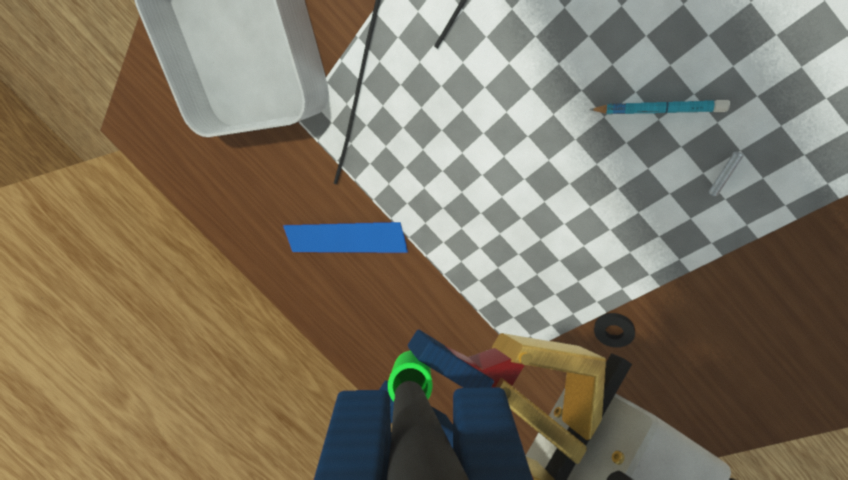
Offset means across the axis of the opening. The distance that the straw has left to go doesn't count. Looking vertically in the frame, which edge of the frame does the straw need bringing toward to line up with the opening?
The top edge
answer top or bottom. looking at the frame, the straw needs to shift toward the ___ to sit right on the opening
top
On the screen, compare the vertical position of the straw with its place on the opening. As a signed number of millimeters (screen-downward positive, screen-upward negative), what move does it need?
-2 mm
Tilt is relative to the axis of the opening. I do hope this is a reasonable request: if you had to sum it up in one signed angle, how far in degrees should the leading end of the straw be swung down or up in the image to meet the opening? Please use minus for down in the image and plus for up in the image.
+6.1°
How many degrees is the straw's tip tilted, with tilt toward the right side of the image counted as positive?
-2.6°
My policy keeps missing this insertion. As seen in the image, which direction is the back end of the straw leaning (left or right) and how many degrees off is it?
Right, 2.6 degrees
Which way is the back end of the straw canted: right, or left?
It's canted right.
